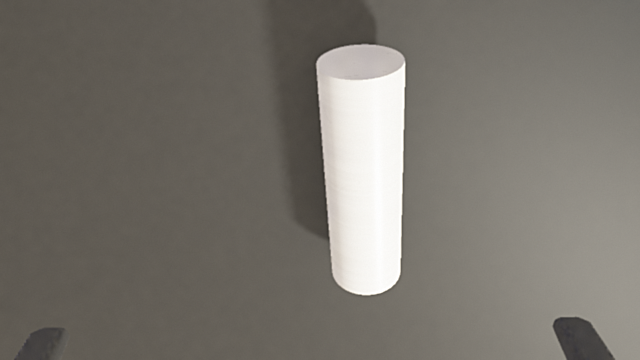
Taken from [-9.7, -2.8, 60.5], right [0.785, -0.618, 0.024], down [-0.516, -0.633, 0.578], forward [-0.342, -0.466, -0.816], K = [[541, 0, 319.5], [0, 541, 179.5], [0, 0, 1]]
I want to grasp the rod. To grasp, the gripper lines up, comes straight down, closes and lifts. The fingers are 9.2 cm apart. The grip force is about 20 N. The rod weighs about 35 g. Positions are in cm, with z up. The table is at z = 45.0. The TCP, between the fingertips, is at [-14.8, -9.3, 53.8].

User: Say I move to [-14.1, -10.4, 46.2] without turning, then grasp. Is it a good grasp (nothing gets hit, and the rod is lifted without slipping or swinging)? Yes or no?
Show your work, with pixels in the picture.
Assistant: Open fingertips: [199, 144] and [496, 140]
Their height above the table: 1.2 cm
Way in: clear.
The fingers overlap it by 1.2 cm from their tips.
Width at the pads: 2.4 cm
Once gripped, the pads press on it about 5° from head-on.
Weight: about 35 g
Center of mass: [363, 179], 1.4 cm horizontally from the middle of where it's gripped
The pads can hold that.
Answer: Yes
